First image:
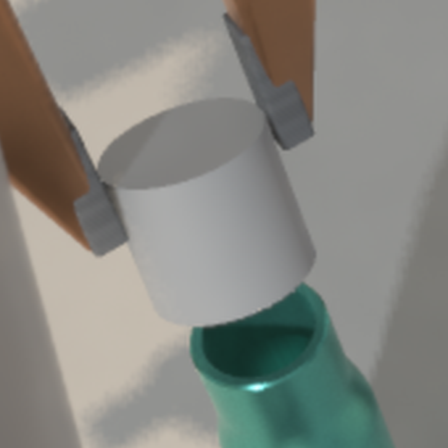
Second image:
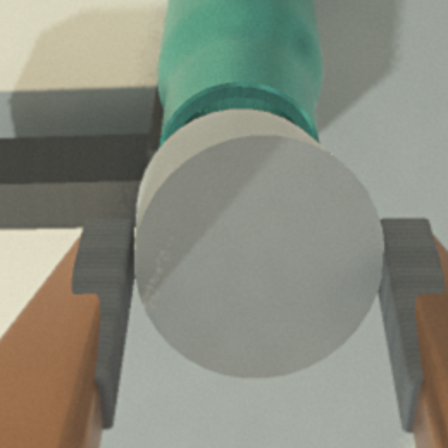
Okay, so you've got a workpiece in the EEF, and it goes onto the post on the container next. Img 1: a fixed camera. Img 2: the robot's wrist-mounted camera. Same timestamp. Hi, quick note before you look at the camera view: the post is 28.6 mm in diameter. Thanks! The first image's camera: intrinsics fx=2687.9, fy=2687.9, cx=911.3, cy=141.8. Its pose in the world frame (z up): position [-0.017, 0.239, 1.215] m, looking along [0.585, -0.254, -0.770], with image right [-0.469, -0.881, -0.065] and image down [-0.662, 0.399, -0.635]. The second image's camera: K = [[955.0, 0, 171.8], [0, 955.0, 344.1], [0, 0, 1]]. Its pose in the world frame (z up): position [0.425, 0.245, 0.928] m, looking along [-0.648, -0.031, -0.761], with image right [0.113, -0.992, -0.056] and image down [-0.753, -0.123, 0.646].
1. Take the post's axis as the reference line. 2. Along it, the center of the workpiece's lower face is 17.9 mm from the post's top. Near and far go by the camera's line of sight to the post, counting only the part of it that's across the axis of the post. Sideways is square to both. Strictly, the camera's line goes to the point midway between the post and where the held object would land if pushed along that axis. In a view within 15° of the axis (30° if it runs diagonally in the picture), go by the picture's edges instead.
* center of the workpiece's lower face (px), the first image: (235, 278)
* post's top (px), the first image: (258, 330)
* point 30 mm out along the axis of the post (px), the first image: (219, 241)
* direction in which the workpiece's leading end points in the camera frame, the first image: [0.20, 0.84, 0.50]
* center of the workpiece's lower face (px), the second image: (238, 212)
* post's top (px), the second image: (239, 158)
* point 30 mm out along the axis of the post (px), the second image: (238, 255)
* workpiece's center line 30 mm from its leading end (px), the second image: (257, 258)
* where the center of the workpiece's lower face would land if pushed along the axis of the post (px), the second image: (238, 158)
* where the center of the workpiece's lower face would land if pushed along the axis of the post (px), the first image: (257, 330)

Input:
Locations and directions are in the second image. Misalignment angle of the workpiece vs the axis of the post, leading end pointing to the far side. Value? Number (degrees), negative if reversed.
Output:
21

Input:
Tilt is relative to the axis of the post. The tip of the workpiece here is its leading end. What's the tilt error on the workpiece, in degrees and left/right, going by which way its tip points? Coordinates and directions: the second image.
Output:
5° left

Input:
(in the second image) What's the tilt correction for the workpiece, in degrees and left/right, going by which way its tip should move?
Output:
5° right
